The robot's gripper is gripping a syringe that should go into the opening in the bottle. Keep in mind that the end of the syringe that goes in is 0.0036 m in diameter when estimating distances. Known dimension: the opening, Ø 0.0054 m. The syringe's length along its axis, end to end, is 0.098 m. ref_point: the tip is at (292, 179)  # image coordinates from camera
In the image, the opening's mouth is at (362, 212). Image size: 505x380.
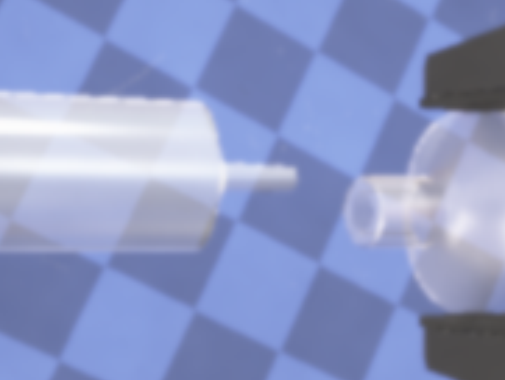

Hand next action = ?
Tilt the syringe's back end 9° to the near side, pivoting on its tip. Shift the syringe 4.1 mm toward the bottom of the picture and 1.2 mm to the far side. Then slide it straight in.
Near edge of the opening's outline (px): (373, 212)
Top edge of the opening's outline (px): (362, 191)
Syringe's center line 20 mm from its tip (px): (132, 175)
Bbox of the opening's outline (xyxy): [351, 191, 373, 232]
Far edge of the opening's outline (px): (350, 212)
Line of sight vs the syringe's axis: 69°
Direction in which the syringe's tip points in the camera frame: [0.90, 0.01, 0.43]
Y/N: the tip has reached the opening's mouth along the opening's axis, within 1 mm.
No
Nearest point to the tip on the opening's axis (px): (287, 212)
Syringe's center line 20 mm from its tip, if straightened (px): (141, 176)
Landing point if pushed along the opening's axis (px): (367, 180)
